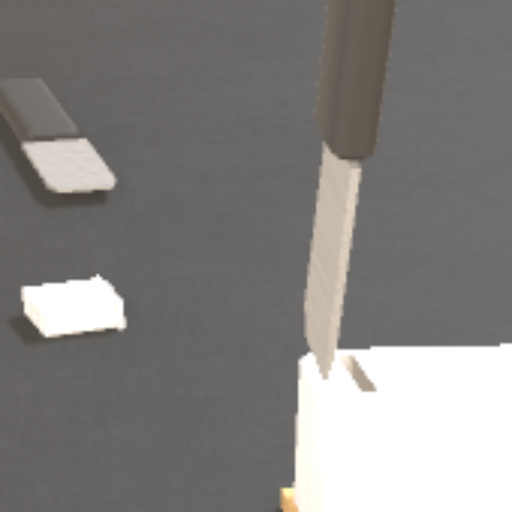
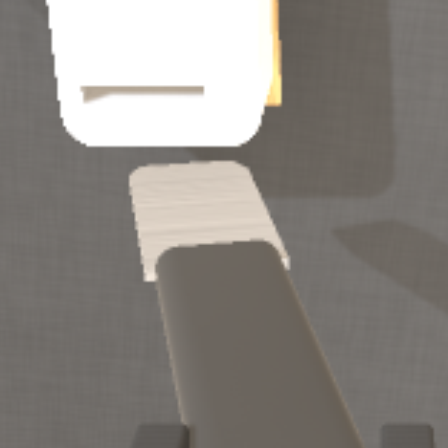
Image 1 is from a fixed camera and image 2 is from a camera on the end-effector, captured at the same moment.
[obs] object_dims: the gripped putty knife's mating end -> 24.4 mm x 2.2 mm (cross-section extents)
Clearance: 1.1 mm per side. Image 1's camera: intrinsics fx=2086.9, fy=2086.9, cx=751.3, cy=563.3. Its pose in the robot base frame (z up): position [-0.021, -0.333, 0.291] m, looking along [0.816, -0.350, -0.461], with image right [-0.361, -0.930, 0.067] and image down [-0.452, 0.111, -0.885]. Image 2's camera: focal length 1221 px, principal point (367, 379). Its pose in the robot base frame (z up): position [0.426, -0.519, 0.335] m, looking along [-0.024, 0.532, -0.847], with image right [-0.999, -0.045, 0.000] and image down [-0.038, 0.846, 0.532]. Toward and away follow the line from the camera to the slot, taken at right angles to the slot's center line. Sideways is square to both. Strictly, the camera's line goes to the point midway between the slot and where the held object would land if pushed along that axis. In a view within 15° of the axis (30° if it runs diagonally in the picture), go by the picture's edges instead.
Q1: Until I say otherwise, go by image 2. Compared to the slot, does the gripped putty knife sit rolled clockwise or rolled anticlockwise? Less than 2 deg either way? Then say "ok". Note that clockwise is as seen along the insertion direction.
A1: ok
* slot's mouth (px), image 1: (357, 373)
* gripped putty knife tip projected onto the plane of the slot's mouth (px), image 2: (190, 153)

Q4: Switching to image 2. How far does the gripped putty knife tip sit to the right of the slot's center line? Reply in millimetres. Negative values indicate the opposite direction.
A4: 14.5

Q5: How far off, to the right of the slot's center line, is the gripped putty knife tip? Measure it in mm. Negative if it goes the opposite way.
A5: 14.5
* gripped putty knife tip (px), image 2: (185, 165)
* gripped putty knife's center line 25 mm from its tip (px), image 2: (197, 203)
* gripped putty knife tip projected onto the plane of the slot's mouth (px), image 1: (314, 388)

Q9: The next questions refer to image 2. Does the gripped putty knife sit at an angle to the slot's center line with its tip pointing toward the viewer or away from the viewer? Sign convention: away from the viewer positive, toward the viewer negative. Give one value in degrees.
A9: 7.0

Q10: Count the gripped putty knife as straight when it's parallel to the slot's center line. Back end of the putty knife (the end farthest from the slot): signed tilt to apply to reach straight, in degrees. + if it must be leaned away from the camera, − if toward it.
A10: 7.0°
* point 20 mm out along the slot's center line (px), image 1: (361, 298)

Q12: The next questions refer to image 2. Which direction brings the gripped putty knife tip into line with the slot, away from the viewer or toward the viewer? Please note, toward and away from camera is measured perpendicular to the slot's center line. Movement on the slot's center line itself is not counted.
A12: toward

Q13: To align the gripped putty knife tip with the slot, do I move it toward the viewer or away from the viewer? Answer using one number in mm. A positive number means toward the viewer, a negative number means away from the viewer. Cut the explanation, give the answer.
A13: 6.8
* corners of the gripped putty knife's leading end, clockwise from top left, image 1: (305, 335), (310, 335), (327, 379), (322, 380)
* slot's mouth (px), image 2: (143, 94)
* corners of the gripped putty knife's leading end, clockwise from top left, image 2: (139, 166), (230, 160), (231, 165), (140, 171)
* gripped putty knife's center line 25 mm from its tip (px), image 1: (327, 270)
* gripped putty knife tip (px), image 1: (316, 357)
